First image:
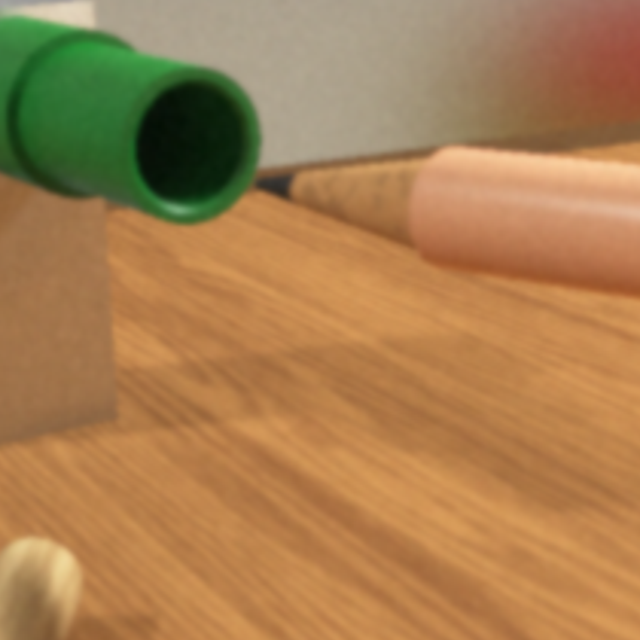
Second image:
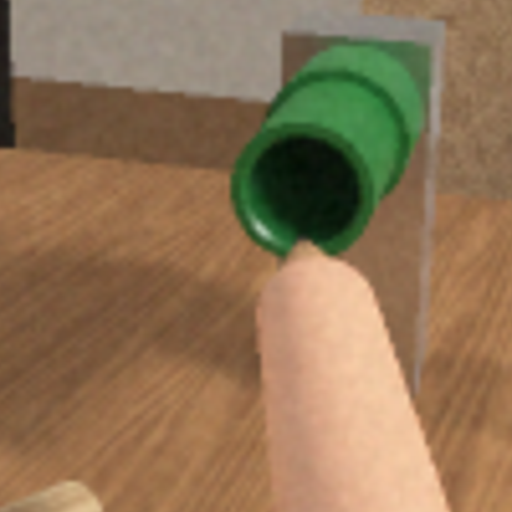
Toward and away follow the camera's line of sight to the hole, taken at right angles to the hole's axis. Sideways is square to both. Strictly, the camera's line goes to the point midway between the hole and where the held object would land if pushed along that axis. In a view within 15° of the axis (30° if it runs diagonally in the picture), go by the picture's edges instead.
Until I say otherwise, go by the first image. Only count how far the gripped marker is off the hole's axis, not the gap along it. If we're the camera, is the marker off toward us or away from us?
away from us

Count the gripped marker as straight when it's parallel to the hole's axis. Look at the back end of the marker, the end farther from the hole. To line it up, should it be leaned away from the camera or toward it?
Toward it

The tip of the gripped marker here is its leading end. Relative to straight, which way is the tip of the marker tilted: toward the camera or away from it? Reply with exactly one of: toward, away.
toward

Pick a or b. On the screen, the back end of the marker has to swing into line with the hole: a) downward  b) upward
a

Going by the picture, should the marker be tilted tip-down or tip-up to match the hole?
tip-up

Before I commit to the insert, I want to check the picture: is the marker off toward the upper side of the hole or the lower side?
It's off toward the lower side in the picture.
